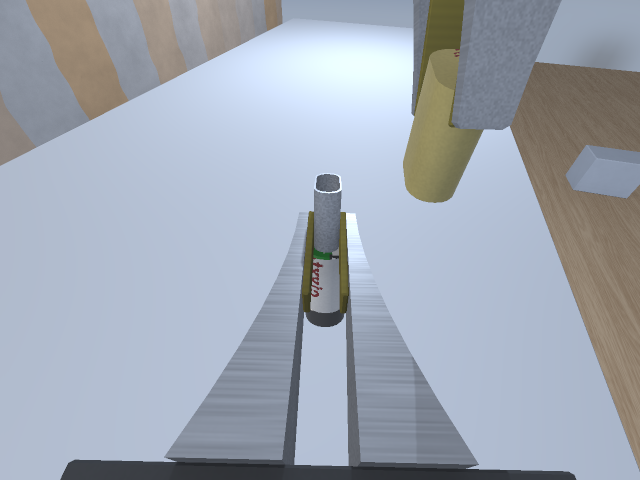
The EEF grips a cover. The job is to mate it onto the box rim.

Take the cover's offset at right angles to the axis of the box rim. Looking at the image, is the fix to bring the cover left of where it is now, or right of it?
The fix is to bring it left.
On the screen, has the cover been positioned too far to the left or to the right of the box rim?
It has been positioned too far to the right.
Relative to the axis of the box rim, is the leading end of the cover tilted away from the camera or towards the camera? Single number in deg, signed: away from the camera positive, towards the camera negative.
20
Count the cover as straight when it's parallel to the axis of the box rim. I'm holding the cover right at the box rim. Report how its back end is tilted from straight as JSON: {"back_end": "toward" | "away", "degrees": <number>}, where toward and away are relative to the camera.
{"back_end": "toward", "degrees": 20}
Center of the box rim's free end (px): [328, 182]
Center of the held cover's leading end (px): [427, 176]
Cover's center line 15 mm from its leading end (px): [442, 132]
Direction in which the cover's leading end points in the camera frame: [-0.01, 0.62, 0.79]
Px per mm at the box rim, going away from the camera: 1.2
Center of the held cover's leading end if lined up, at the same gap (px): [328, 169]
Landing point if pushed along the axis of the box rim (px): [424, 189]
